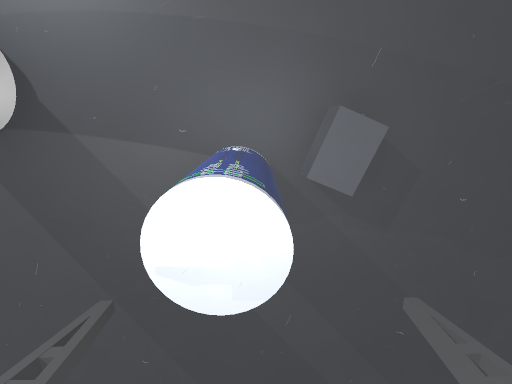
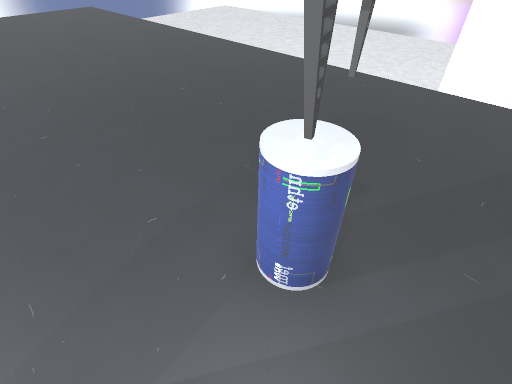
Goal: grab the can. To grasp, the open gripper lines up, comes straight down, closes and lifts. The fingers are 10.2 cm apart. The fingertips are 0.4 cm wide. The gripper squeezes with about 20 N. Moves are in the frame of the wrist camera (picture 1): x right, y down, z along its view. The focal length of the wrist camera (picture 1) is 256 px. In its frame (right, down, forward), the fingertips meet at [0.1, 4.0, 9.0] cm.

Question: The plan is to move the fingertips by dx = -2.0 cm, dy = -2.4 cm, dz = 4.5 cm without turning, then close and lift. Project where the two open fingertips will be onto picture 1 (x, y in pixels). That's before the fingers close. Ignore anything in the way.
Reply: [123, 222] and [316, 220]

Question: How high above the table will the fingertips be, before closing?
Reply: 9.5 cm

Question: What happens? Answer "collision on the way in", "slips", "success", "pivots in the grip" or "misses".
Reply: success

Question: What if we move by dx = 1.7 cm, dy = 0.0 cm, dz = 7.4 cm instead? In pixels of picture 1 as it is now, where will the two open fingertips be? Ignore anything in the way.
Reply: [205, 254] and [363, 252]

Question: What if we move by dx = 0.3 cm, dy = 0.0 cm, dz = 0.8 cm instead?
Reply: [134, 297] and [400, 294]
